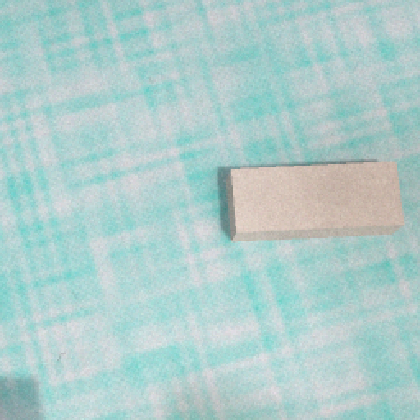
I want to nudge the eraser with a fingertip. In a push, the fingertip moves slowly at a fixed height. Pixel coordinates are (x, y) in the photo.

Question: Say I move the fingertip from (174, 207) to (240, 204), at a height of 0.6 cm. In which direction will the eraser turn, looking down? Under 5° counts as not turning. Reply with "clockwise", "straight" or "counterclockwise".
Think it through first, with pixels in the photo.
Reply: In the photo, it goes mostly right.
The center of mass is at (312, 202).
The push's line passes through the center of mass.
Pushing right, through the center of mass, slides it with almost no turn.
Answer: straight
